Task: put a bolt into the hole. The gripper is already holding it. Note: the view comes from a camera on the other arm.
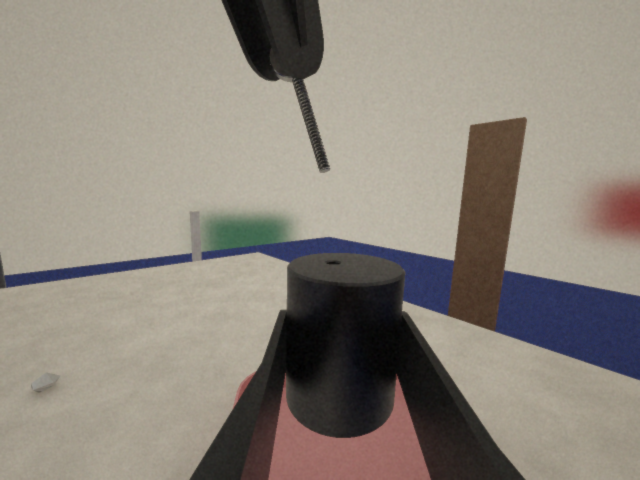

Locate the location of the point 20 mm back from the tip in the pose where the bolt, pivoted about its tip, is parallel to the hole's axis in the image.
(327, 105)
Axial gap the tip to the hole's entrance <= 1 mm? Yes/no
No
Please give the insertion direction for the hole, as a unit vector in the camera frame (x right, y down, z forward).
[-0.04, 0.99, 0.17]
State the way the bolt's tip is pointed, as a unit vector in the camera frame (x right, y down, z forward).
[0.29, 0.96, -0.04]
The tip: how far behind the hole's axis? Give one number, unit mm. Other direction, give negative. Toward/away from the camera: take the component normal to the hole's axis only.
4.4
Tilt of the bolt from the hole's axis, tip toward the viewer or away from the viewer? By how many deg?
Toward, 13°
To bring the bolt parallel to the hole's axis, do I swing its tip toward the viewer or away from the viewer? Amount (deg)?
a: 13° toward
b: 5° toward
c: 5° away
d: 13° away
d
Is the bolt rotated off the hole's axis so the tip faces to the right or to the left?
Right
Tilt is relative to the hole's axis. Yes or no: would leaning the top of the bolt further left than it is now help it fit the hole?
no
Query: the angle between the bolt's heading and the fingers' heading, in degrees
44°
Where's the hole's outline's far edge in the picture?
(333, 260)
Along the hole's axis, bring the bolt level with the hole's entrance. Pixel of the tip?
(322, 258)
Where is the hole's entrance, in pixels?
(333, 262)
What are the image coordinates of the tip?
(325, 170)
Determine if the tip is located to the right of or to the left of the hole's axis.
Left
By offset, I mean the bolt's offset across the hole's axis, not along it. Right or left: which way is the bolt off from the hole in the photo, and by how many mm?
Left, 3.7 mm
